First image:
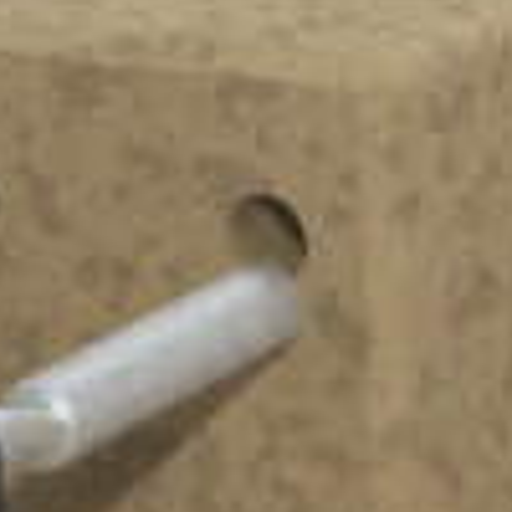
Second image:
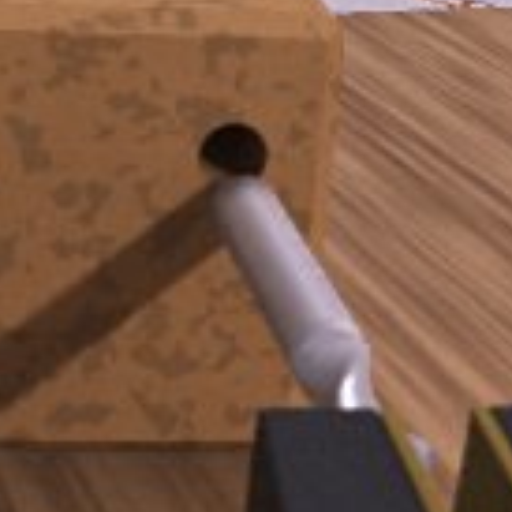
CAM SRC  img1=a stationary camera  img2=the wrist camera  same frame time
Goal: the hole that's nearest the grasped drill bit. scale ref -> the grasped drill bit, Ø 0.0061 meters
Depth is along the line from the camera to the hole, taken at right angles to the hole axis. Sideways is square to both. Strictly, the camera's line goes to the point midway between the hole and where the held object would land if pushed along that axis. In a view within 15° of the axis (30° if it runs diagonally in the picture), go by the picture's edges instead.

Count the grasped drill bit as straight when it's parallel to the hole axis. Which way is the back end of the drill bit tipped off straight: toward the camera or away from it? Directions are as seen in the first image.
The back end is tipped toward the camera.
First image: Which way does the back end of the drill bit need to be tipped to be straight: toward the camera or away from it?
The back end needs to be tipped away from the camera.
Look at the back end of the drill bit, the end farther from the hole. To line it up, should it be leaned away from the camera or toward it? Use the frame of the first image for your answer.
Away
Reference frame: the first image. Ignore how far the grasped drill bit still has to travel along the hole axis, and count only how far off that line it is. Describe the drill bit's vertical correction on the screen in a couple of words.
Move it up
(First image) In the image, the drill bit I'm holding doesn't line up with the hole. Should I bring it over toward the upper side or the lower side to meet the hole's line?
upper
